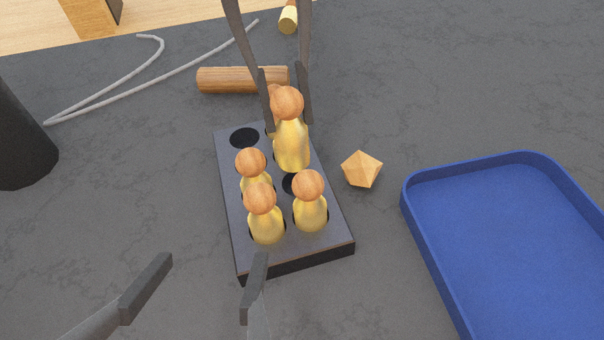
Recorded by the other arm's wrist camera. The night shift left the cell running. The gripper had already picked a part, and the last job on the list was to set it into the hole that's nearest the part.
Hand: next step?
Shift the part 1.6 mm right and 2.2 mm to the near side. Then guide it straight in.
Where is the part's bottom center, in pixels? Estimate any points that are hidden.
(294, 160)
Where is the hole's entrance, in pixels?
(298, 182)
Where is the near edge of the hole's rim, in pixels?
(300, 196)
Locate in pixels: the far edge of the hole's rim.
(297, 169)
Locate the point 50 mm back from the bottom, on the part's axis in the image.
(287, 109)
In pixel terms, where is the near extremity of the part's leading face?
(295, 172)
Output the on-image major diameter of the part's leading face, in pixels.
31 px
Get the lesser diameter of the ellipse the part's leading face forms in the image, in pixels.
23 px
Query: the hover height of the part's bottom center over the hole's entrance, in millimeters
24.4 mm
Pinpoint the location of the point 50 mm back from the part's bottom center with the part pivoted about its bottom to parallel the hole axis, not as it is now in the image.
(287, 109)
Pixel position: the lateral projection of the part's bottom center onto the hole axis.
(296, 162)
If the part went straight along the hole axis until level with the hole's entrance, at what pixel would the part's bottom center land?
(296, 180)
